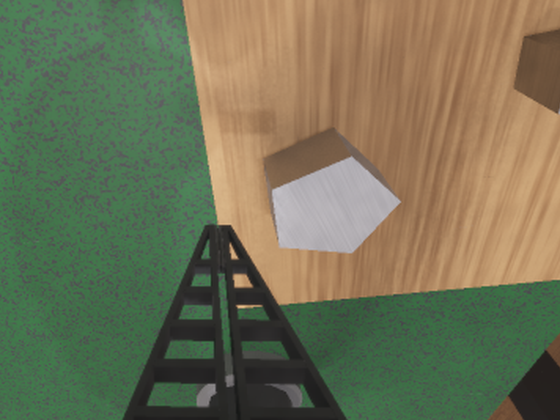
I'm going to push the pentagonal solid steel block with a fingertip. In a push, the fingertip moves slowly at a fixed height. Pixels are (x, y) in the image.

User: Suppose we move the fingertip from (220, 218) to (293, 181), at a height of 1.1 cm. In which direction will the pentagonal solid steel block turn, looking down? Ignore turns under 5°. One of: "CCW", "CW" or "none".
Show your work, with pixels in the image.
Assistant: In the image, it goes mostly right.
The center of mass is at (322, 194). Projected to the push's height, it's at (320, 190).
The push's line passes above the center of mass.
Pushing right, above the center of mass, turns it clockwise.
Answer: CW
